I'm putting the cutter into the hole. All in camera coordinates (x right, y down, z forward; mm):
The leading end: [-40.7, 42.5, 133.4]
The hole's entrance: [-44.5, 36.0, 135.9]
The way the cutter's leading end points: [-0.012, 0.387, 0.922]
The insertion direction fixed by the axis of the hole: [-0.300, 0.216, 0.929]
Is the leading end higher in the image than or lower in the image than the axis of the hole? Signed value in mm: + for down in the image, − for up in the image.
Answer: 6.9

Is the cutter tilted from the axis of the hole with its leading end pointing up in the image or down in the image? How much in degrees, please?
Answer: down, 10°

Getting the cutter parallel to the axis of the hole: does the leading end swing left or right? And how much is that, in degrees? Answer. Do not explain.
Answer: left, 17°

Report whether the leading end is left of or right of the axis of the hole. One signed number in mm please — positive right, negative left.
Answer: 3.3
